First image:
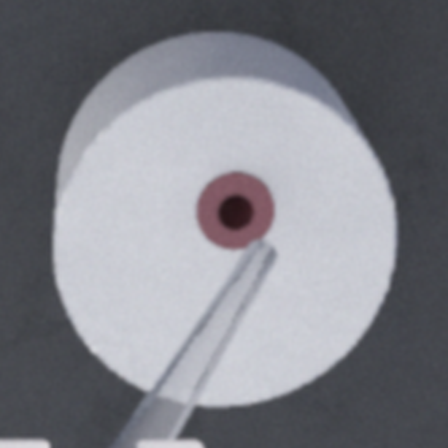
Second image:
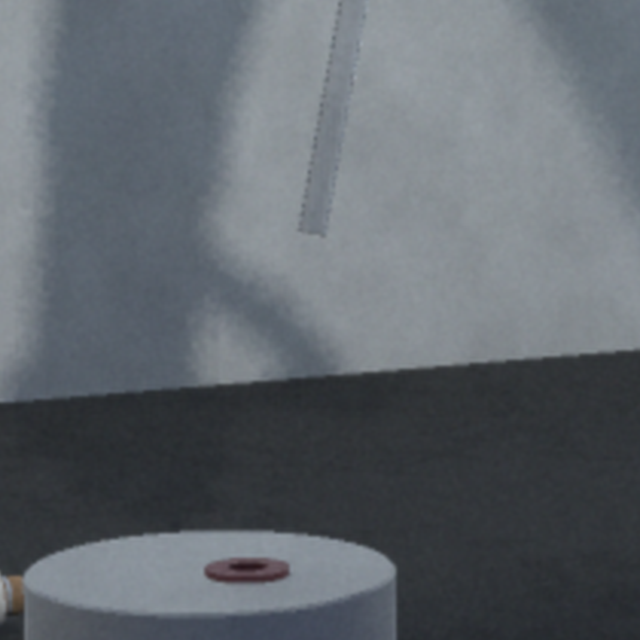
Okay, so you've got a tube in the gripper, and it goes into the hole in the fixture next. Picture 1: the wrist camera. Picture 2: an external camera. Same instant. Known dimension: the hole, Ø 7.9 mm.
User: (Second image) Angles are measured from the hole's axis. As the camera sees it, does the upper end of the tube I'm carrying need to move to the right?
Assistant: No
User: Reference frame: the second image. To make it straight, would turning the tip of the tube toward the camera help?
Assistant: No
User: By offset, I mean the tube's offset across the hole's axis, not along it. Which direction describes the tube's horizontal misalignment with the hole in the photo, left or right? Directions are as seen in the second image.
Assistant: Right
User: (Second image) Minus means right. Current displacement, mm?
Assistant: -13.2 mm
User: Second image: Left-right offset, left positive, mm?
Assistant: -13.2 mm
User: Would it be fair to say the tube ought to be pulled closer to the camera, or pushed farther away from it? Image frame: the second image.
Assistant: pushed
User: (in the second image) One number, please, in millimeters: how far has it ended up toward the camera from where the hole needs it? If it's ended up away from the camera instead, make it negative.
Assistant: +3.7 mm
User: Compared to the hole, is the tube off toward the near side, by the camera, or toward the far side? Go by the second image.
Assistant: Toward the near side, 3.7 mm.
